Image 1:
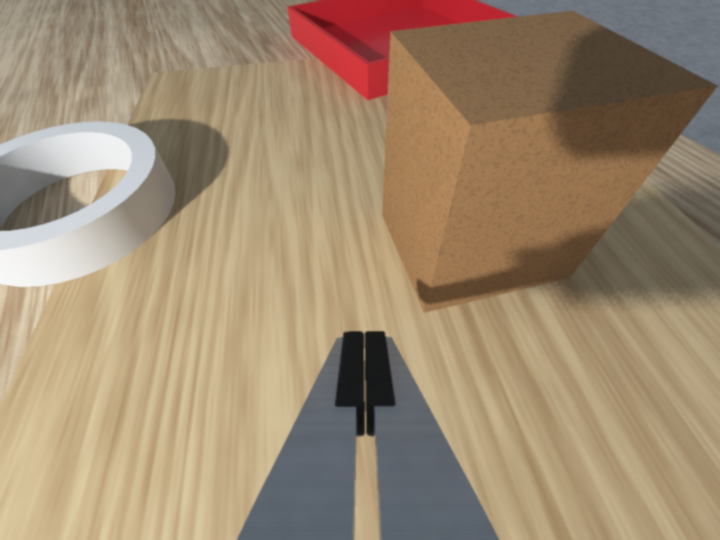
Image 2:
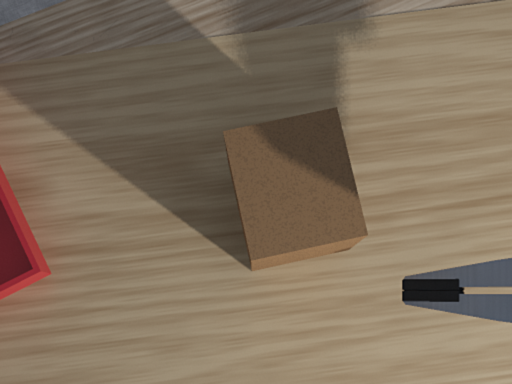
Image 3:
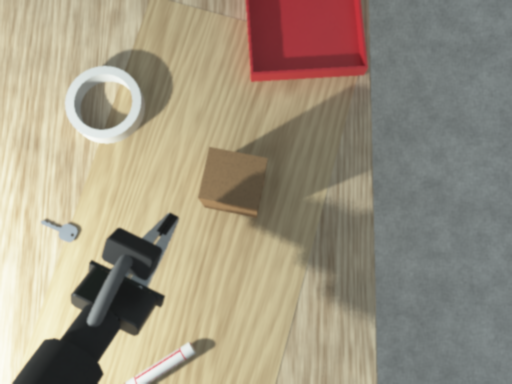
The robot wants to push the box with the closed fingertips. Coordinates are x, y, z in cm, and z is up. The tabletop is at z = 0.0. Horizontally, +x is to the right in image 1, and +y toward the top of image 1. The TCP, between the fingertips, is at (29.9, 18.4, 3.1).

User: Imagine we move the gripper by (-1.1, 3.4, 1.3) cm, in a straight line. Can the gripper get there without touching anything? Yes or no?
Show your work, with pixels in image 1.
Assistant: Path of the gripper's tip: (364, 343) to (328, 231)
Height above the table: 3.1 cm to 4.4 cm
Nothing is in the way.
Answer: Yes

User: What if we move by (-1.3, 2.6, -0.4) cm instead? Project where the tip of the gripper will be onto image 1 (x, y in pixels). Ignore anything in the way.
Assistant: (326, 280)
